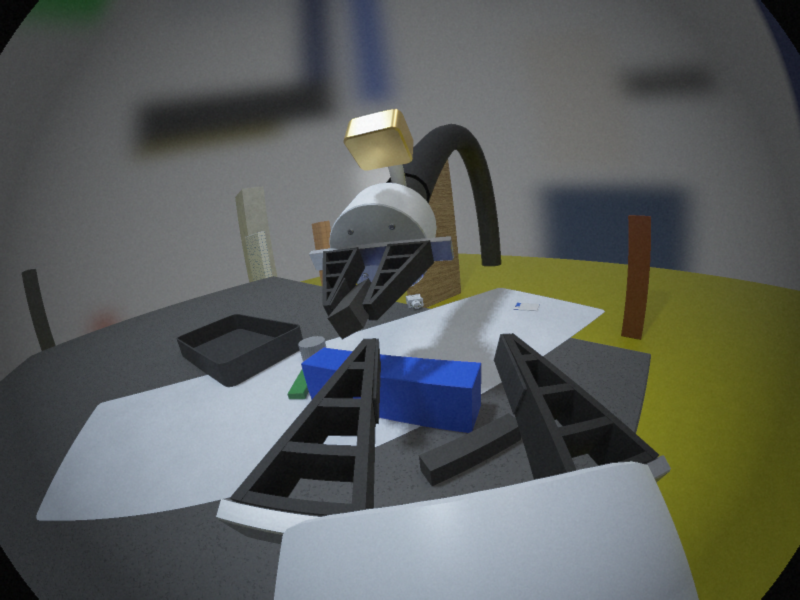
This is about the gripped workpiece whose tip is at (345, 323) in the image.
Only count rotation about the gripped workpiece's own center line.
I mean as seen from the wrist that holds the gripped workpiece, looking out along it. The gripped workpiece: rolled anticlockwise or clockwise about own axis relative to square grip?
clockwise
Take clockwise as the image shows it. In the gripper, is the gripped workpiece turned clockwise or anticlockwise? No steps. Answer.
anticlockwise
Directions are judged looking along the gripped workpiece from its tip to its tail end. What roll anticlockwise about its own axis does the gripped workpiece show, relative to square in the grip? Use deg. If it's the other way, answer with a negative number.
24
